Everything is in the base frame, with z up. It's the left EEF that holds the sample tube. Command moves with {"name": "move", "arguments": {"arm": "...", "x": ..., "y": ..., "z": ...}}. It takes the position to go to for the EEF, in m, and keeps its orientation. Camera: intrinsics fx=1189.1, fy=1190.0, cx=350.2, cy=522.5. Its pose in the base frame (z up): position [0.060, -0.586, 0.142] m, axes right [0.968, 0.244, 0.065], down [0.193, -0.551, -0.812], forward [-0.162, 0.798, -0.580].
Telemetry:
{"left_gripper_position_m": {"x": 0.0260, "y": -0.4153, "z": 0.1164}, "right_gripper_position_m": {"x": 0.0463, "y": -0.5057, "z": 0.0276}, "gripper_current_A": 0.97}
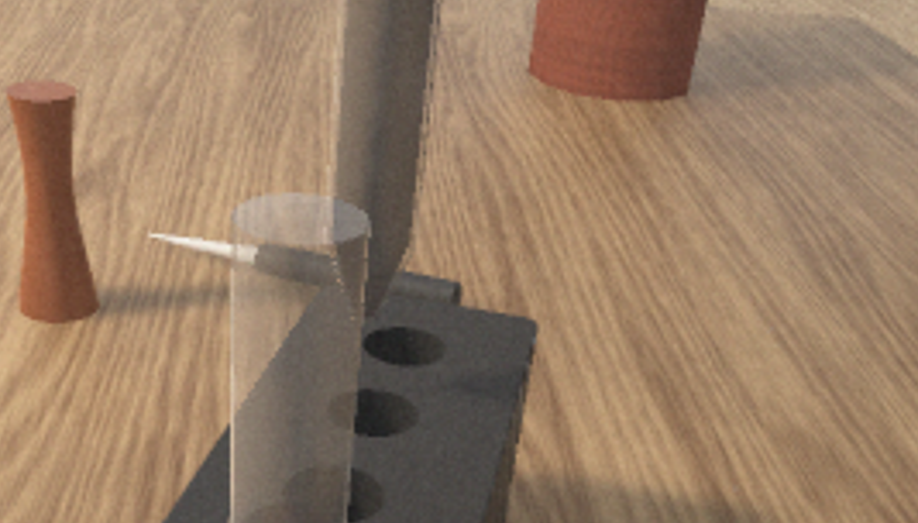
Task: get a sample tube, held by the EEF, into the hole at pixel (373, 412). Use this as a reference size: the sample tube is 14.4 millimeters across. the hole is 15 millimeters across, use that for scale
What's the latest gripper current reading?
0.97 A
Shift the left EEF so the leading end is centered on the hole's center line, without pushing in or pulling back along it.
{"name": "move", "arguments": {"arm": "left", "x": 0.0303, "y": -0.4238, "z": 0.1164}}
